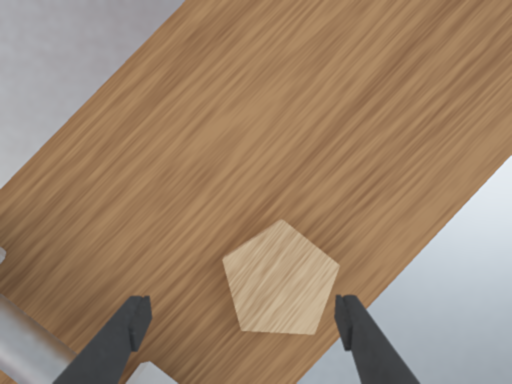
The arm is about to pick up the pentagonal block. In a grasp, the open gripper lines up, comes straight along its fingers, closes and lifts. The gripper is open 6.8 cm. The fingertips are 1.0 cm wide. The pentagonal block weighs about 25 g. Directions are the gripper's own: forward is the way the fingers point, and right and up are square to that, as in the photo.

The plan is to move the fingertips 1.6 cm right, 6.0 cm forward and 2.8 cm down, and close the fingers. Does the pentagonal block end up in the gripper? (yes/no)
yes

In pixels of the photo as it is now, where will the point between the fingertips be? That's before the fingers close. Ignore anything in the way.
(277, 283)

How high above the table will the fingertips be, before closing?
1.0 cm

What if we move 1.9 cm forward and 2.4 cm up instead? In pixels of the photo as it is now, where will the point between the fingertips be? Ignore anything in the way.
(243, 226)

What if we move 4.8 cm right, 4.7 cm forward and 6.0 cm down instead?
(335, 346)

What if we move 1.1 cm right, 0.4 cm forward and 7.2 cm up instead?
(274, 107)

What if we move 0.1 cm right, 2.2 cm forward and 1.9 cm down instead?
(247, 313)

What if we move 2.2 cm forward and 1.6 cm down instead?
(245, 307)

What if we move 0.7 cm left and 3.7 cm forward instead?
(231, 258)

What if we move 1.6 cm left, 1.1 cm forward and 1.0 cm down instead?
(206, 310)
